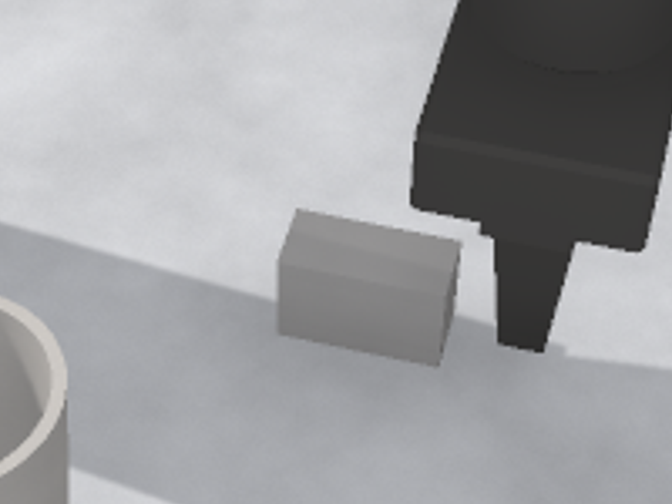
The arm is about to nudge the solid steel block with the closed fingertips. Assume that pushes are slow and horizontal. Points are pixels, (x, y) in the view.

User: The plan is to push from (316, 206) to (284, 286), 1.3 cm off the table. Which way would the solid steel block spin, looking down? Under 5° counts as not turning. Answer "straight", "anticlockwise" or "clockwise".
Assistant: anticlockwise
